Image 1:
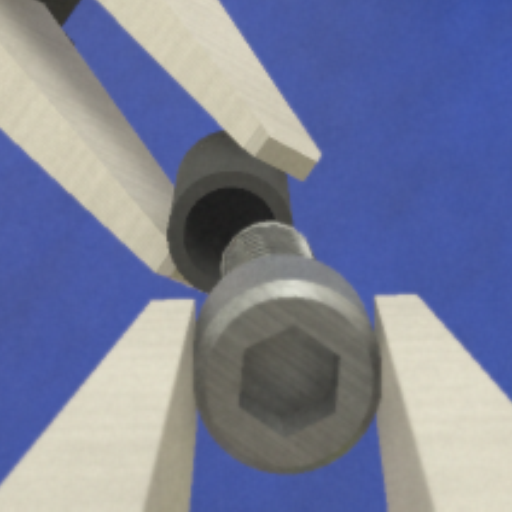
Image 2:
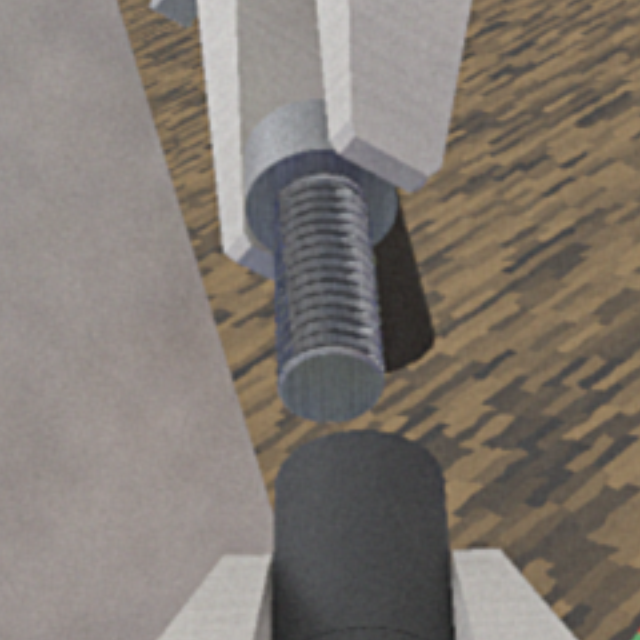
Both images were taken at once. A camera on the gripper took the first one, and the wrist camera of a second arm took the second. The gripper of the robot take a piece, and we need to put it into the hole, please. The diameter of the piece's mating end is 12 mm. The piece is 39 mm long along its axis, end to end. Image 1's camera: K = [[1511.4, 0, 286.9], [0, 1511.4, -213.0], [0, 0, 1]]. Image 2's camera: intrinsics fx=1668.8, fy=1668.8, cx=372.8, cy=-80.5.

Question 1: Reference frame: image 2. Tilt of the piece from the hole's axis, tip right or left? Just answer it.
right
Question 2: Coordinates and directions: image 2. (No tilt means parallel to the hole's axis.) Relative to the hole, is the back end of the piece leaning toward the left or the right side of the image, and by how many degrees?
Toward the left side, 2 degrees
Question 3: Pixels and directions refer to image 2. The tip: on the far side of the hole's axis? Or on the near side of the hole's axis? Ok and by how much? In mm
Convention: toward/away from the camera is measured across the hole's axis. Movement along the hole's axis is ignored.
far side, 3.8 mm
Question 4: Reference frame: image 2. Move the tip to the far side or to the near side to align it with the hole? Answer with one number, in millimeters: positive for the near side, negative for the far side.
3.8
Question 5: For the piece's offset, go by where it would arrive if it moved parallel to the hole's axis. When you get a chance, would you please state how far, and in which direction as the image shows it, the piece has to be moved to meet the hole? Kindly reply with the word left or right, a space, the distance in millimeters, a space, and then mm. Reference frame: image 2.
right 2.8 mm
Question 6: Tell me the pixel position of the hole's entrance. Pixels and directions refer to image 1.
(230, 234)
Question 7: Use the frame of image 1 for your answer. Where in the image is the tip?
(268, 268)
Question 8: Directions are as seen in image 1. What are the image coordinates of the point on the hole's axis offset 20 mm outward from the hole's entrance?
(229, 281)
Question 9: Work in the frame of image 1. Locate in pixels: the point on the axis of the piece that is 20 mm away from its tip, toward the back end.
(277, 319)
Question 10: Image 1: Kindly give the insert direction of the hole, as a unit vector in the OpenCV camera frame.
[-0.03, 0.01, 1.00]
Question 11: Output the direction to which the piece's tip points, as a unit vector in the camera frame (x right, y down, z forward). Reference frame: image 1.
[-0.06, 0.04, 1.00]
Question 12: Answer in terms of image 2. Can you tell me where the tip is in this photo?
(331, 388)
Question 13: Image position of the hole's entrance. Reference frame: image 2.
(360, 486)
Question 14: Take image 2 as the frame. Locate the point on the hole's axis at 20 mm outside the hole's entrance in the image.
(357, 332)
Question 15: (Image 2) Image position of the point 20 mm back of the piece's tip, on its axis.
(324, 256)
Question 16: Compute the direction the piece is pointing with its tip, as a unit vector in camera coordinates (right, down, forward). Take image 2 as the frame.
[0.07, 0.54, -0.84]
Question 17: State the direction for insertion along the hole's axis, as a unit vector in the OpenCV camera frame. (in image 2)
[0.02, 0.55, -0.83]
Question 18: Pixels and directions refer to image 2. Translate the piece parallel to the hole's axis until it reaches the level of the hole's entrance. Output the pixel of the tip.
(332, 511)
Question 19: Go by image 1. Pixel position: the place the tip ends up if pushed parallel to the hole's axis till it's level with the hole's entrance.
(266, 233)
